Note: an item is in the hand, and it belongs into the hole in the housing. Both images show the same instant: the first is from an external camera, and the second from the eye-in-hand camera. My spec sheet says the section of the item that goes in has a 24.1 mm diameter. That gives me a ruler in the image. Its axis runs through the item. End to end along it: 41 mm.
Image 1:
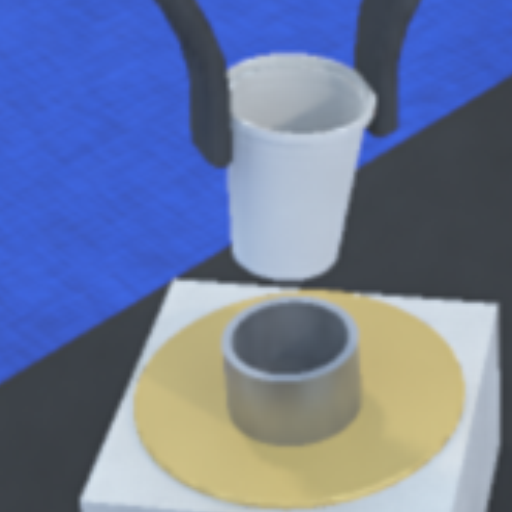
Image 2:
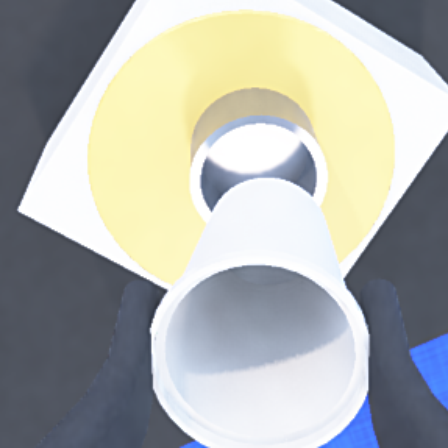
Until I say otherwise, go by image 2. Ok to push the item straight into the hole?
No. Swing the item's rear end 6° right and 2° away from the camera, pivoting on its tip. Then guide it straight in.
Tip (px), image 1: [284, 249]
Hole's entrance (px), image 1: [290, 337]
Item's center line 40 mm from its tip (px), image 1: [295, 98]
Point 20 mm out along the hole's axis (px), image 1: [285, 267]
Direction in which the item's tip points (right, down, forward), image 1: [-0.08, 0.89, 0.45]
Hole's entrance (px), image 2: [258, 179]
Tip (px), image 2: [267, 233]
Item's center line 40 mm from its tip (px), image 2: [259, 356]
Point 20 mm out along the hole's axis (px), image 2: [265, 222]
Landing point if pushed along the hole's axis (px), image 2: [258, 178]
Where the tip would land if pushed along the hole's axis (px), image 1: [291, 338]

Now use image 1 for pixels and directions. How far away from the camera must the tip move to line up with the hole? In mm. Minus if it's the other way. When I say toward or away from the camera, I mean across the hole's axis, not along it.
0.4

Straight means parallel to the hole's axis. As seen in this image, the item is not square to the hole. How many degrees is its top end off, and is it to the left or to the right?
7 degrees, to the right

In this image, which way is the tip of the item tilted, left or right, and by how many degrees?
Left, 7 degrees
